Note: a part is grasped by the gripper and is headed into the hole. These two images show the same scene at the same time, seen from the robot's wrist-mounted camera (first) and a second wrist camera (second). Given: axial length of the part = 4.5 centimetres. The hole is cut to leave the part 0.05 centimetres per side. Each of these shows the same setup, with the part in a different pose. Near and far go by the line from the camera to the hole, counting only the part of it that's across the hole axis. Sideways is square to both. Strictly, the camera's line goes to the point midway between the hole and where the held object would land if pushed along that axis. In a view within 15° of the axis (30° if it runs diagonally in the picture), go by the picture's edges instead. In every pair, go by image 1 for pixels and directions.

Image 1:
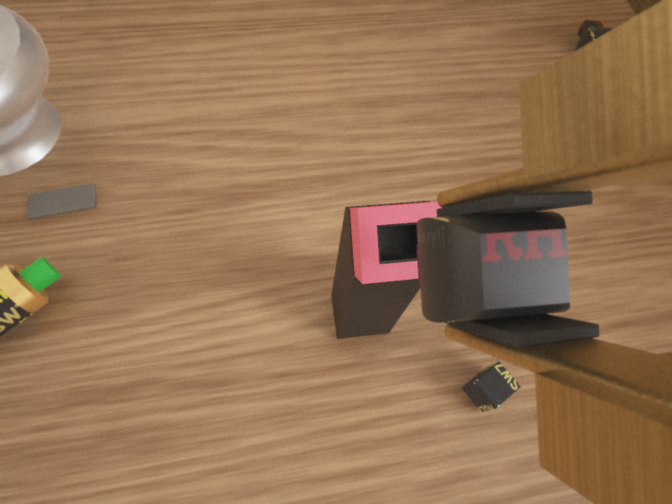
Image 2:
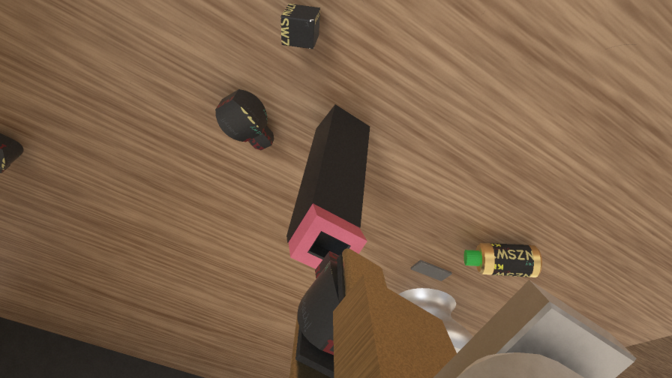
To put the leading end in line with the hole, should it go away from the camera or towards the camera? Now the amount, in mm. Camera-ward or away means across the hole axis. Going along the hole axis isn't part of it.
4.8 mm towards

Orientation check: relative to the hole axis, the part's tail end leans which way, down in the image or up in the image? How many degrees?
5.3 degrees up

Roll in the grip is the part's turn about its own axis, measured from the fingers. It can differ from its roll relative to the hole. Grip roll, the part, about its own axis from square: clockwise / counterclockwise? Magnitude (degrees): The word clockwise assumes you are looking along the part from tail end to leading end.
0.0 degrees
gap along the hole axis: 21.7 mm

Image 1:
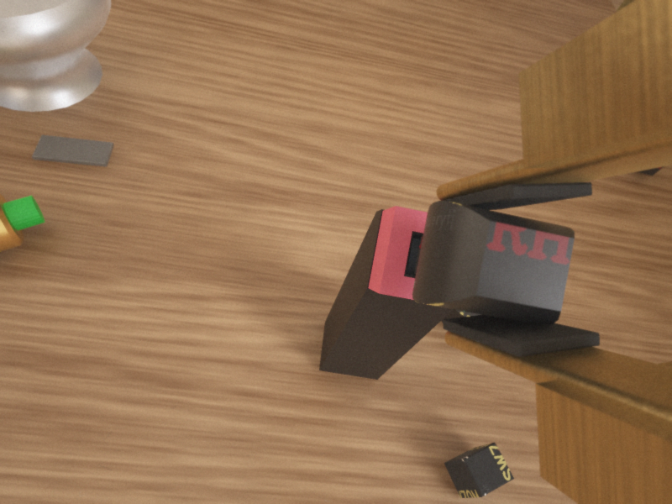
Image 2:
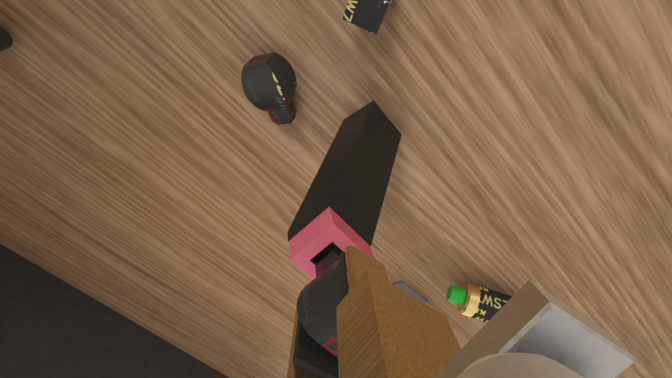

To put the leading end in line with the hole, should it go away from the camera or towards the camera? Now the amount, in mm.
0.0 mm

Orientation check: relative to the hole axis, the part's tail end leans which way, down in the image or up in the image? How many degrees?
0.0 degrees

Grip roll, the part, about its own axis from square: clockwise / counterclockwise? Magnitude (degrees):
14.3 degrees clockwise
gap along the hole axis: 0.2 mm

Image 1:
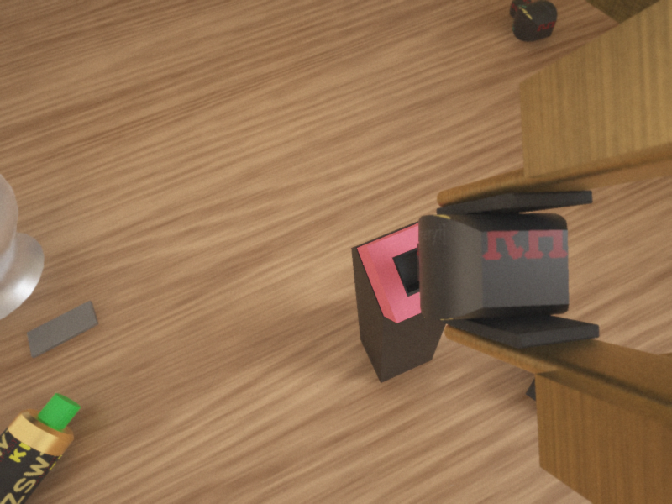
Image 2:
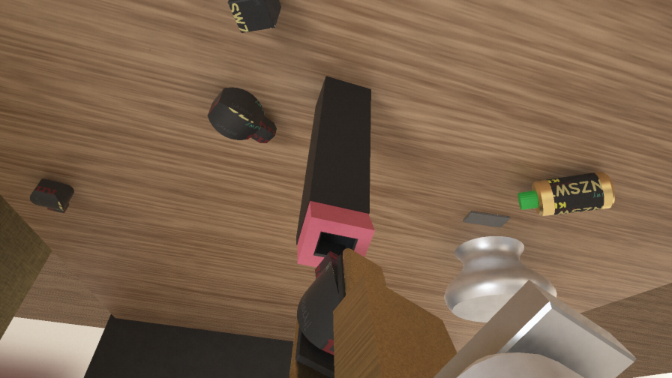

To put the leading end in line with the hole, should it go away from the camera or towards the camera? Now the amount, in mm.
0.1 mm towards

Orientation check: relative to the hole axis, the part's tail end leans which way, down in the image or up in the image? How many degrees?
1.6 degrees down

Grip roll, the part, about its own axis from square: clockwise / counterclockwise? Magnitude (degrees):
2.1 degrees clockwise
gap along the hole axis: 10.0 mm

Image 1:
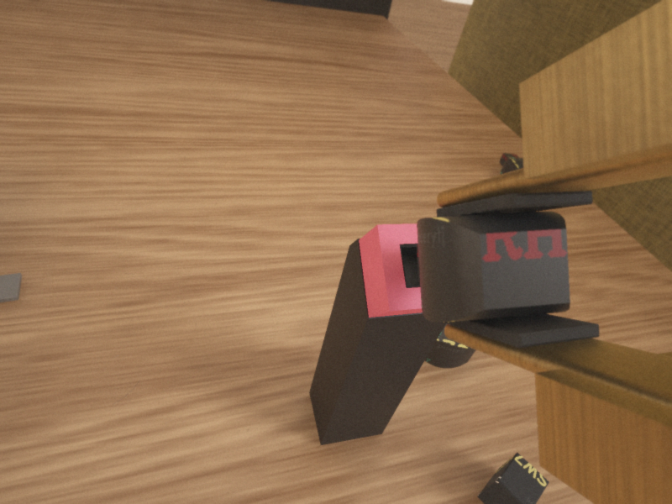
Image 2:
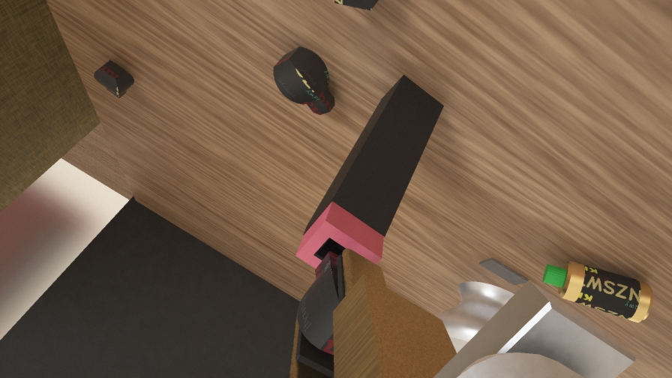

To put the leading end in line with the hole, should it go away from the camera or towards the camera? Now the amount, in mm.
0.5 mm towards

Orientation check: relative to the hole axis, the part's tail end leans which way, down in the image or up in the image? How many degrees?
10.0 degrees down

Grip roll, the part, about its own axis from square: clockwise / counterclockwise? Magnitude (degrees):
0.0 degrees
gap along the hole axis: 4.0 mm

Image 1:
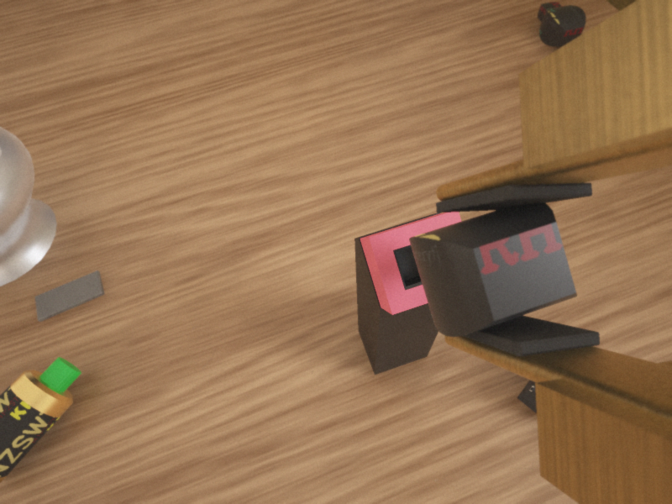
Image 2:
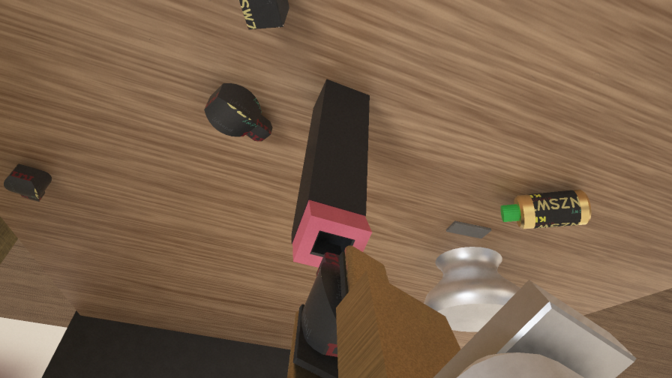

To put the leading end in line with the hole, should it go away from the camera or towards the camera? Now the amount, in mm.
0.0 mm

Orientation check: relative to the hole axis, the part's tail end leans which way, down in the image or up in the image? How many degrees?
0.1 degrees down

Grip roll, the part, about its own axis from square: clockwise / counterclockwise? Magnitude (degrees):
13.7 degrees counterclockwise
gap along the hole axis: 11.6 mm
